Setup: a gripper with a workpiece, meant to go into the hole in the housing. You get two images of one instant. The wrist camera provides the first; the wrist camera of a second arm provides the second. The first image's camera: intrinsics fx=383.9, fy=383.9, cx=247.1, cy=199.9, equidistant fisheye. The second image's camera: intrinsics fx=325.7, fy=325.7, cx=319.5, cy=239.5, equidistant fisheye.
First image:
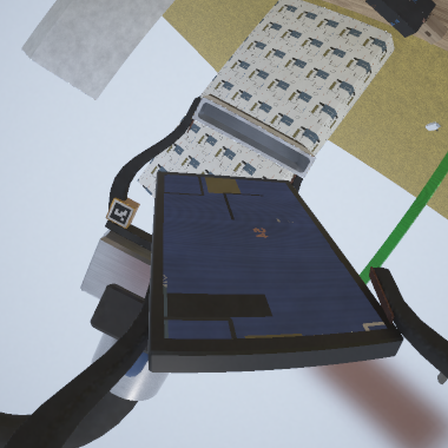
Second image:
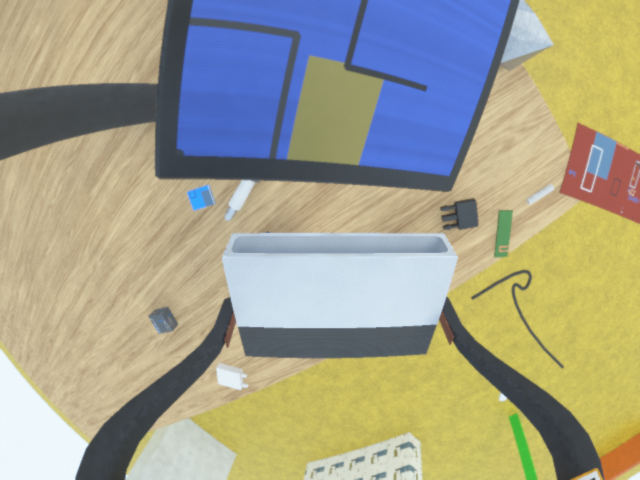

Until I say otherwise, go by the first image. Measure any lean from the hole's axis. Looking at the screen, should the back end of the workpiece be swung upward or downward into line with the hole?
upward
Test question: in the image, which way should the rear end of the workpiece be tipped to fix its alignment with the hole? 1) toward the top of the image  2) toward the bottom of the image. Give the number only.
1
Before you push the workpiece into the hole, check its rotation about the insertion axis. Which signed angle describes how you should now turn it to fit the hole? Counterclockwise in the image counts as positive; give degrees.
-21°
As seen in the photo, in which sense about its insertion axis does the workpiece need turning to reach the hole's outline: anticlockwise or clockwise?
clockwise
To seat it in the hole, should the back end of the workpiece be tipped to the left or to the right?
left
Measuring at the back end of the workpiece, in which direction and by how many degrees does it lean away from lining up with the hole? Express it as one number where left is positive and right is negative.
-10°
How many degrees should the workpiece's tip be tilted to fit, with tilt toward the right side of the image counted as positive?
10°
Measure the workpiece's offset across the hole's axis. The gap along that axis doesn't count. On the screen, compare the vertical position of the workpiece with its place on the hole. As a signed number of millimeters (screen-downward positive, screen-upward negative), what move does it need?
-18 mm
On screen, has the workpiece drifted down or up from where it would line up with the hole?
Down
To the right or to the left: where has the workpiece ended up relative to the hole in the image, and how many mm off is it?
To the left, 17 mm
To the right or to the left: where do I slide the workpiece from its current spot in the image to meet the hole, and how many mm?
To the right, 17 mm
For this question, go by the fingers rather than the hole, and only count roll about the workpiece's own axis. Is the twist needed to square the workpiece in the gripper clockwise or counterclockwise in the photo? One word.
counterclockwise
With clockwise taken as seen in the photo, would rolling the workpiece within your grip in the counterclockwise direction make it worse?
No
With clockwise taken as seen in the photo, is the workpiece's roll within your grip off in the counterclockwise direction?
No
